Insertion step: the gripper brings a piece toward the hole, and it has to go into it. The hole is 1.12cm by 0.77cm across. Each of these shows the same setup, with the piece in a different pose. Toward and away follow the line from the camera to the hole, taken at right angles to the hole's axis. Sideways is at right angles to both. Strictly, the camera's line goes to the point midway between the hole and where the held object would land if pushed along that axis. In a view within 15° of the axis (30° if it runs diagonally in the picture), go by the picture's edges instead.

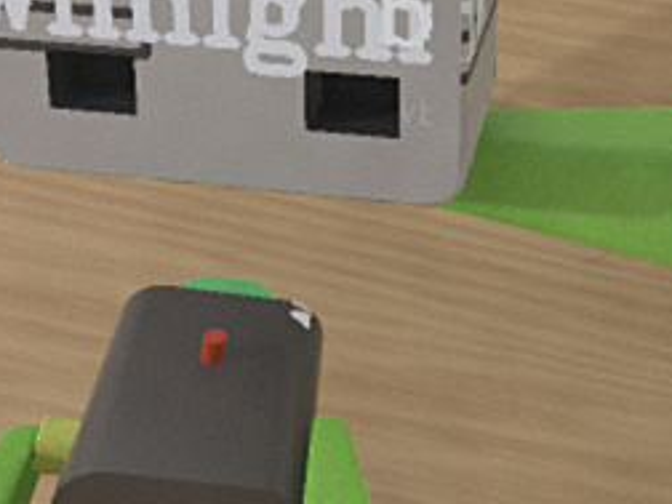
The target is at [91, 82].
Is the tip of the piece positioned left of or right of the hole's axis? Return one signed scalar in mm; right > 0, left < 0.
28
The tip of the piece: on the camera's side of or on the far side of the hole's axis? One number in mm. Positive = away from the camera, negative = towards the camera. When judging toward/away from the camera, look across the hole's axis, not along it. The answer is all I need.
6
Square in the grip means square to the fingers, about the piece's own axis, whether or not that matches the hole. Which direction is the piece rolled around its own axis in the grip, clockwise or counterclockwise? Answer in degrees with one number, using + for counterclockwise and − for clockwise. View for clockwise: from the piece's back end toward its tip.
-9
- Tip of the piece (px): [230, 293]
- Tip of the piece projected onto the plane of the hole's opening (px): [248, 261]
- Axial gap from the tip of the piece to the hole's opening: 6 mm

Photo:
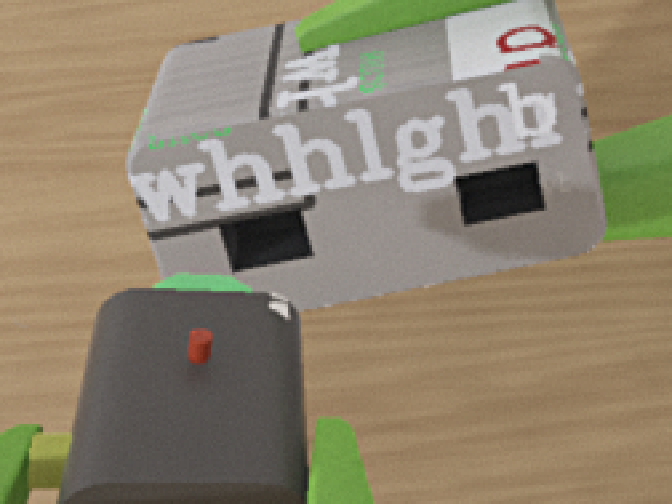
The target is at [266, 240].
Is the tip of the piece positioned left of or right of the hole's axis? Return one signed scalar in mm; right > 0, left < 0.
-7
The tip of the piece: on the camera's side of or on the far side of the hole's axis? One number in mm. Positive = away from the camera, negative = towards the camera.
-6
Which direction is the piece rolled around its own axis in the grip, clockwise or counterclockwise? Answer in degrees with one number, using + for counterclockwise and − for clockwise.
-8
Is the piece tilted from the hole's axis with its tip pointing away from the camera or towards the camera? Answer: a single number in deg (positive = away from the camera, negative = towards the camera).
3
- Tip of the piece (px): [201, 289]
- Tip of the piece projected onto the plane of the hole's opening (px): [223, 193]
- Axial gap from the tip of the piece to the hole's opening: 19 mm

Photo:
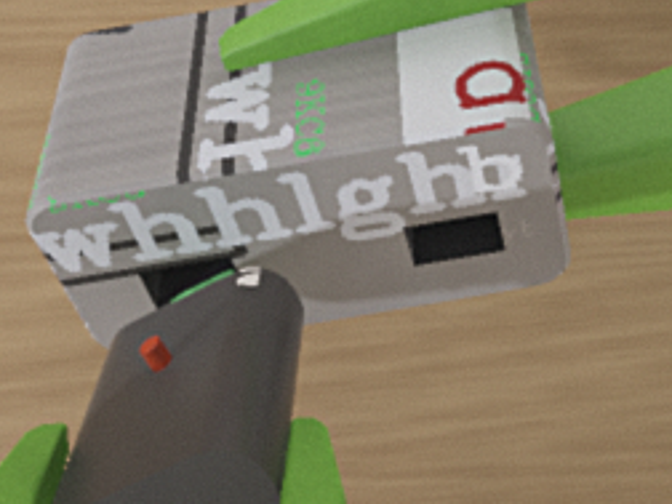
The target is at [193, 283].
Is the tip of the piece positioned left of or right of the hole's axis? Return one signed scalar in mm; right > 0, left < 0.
3
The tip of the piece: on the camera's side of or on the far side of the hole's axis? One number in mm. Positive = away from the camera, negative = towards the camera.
-3
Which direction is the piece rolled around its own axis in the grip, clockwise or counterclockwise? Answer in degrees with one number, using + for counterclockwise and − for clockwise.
28
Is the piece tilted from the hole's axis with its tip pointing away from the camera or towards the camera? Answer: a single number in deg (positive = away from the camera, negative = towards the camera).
21
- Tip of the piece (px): [216, 293]
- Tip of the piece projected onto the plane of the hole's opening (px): [219, 267]
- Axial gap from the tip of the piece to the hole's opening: 4 mm

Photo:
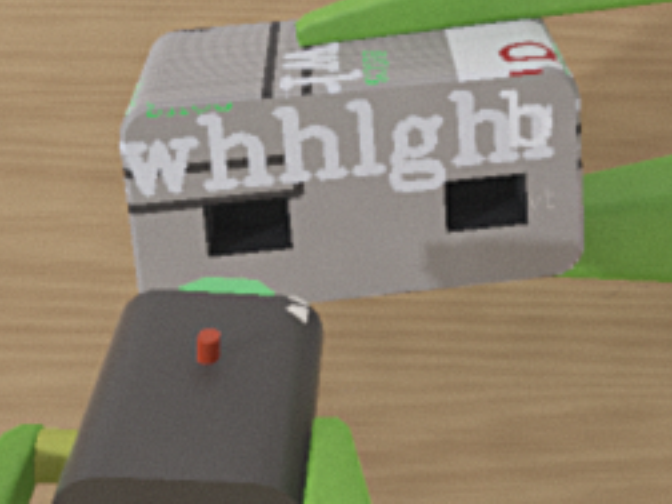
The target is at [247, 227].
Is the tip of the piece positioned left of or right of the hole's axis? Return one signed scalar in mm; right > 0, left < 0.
-1
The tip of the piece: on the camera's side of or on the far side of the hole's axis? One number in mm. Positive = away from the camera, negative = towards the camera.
-2
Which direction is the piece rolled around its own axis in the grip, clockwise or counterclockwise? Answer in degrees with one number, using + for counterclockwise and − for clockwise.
-5
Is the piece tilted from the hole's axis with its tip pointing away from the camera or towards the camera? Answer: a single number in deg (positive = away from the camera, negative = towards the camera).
-2
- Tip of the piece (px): [230, 293]
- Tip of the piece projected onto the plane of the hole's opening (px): [241, 211]
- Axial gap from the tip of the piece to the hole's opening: 19 mm

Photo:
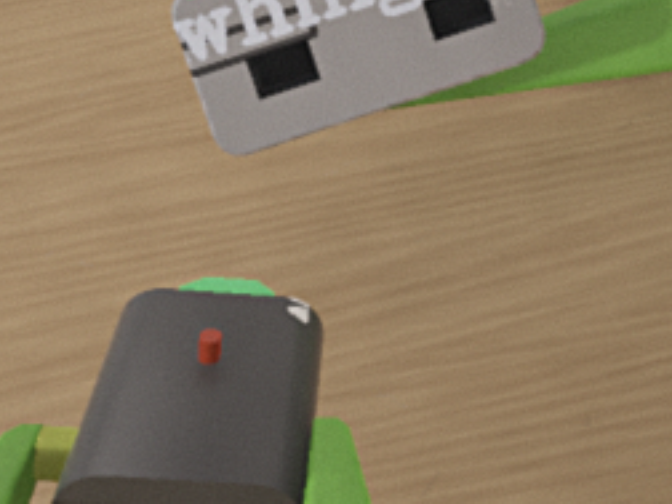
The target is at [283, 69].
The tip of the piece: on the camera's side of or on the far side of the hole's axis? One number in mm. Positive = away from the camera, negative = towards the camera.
9
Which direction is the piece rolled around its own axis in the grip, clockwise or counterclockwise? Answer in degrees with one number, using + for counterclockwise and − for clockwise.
-6
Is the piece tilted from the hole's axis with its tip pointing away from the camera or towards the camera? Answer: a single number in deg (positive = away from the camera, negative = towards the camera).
-10
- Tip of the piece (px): [230, 293]
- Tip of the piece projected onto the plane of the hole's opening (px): [273, 120]
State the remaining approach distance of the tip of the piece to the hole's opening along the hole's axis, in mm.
Can't tell exactly when looking along the axis: roughly 56 to 77 mm. A side view would settle it.

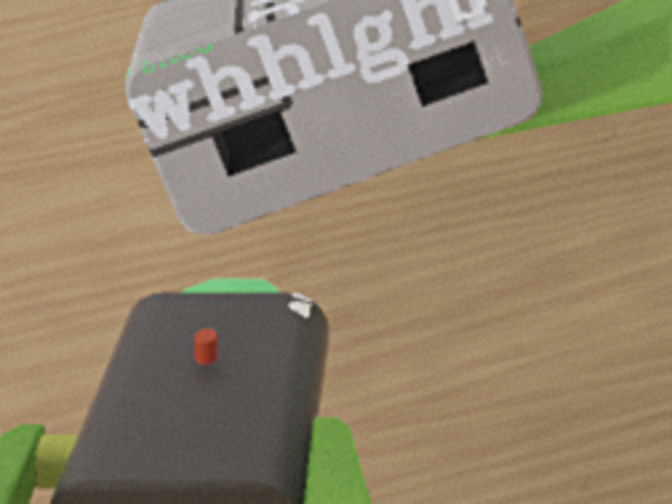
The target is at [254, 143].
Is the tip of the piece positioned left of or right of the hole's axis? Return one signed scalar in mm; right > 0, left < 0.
-1
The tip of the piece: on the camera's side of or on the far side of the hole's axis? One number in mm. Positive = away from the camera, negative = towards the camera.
-4
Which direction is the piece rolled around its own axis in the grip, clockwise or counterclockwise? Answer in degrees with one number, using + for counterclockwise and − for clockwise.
0
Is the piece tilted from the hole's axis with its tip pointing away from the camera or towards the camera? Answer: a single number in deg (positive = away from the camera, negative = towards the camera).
-2
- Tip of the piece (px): [239, 293]
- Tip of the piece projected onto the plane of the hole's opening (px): [247, 122]
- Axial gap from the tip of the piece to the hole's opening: 46 mm

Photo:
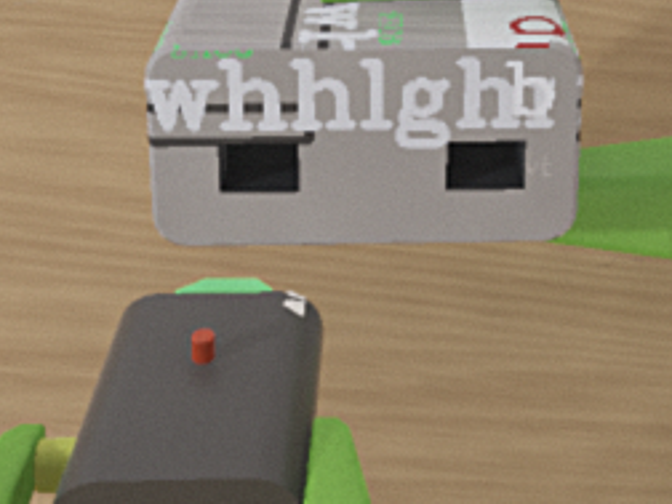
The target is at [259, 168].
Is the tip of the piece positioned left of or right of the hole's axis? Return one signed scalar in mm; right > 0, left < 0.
0
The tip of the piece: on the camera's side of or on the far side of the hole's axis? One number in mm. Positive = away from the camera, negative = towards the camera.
0
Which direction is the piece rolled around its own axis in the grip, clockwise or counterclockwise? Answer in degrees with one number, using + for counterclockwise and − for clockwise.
0
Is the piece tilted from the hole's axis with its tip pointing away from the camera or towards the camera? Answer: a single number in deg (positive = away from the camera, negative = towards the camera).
0
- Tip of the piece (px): [230, 293]
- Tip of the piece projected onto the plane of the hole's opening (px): [259, 168]
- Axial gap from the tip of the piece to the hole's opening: 29 mm

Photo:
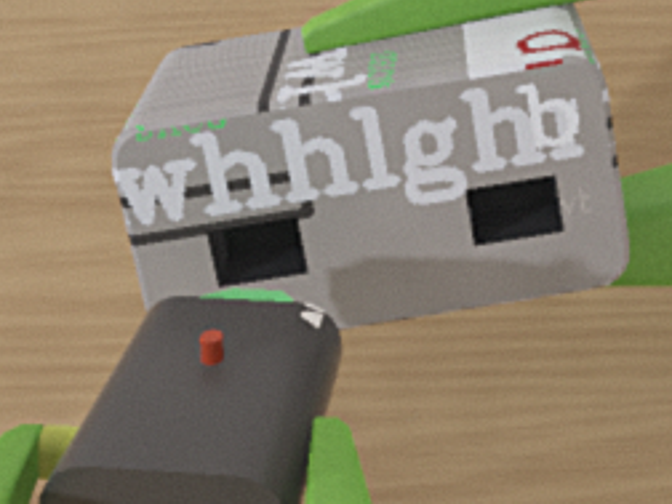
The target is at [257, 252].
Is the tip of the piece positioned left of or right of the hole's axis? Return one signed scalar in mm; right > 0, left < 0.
1
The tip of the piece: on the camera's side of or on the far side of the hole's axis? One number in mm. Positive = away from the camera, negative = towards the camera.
2
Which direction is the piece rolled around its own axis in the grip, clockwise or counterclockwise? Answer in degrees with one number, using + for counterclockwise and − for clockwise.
0
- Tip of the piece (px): [258, 304]
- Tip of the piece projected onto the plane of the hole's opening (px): [266, 269]
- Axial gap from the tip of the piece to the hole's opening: 8 mm
